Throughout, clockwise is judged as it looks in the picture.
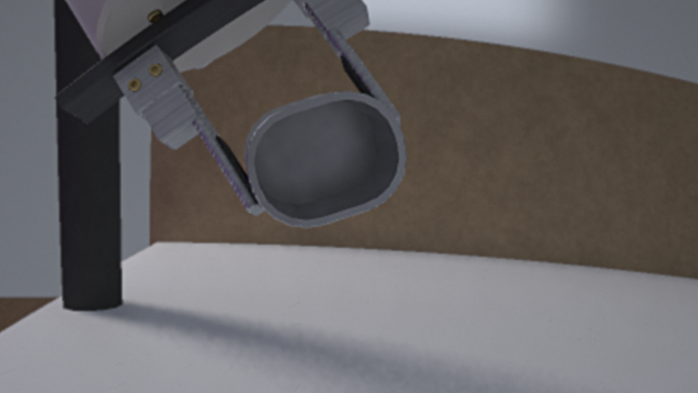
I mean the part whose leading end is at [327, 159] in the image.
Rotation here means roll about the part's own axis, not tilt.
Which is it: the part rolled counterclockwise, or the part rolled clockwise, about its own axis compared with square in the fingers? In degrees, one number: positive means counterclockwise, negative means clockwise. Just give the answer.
-15
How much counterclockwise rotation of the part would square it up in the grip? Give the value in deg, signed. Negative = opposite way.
15
